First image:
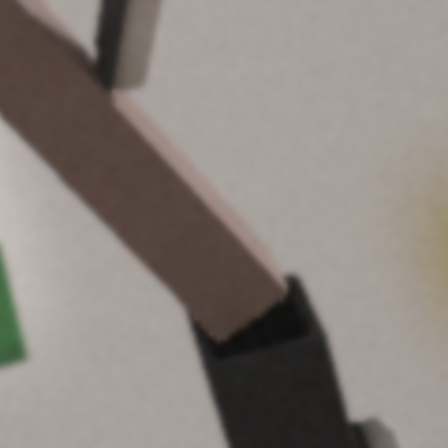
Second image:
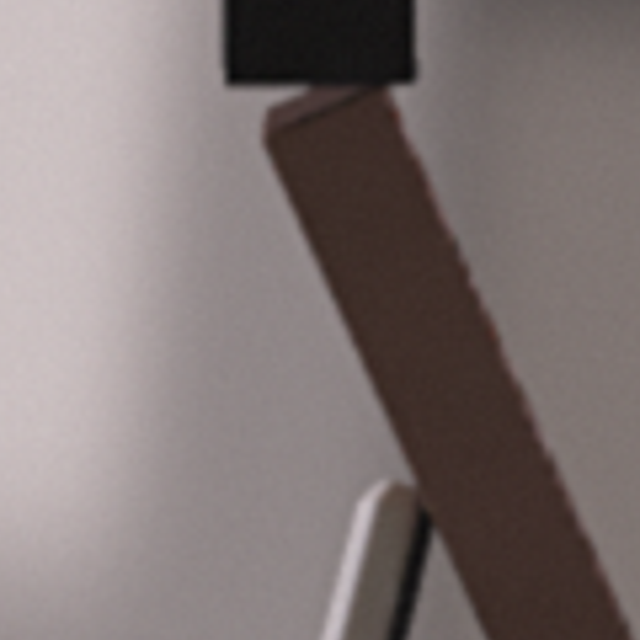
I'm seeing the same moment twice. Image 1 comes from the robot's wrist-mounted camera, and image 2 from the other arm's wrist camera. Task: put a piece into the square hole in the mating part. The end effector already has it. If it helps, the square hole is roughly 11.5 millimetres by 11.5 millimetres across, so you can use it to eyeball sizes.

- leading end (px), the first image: (245, 295)
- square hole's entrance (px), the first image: (252, 319)
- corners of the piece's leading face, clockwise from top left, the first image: (206, 296), (268, 252), (287, 295), (221, 341)
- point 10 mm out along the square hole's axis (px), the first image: (232, 250)
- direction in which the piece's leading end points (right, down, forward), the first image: [0.67, 0.69, 0.29]
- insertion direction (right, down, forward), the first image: [0.32, 0.87, 0.37]
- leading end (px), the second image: (319, 96)
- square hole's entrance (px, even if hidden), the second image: (320, 70)
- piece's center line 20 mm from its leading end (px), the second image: (421, 323)
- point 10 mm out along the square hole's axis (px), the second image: (321, 197)
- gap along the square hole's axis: 2.4 mm
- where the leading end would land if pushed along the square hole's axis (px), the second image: (318, 67)
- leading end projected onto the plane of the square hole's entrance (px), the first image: (250, 311)
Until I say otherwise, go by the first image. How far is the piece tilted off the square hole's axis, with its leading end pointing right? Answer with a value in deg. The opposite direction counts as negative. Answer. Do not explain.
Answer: 23
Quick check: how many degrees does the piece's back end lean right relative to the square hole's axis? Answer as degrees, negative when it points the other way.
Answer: -23
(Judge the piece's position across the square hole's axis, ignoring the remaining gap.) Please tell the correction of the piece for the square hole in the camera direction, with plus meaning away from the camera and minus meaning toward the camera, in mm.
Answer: -1.6 mm
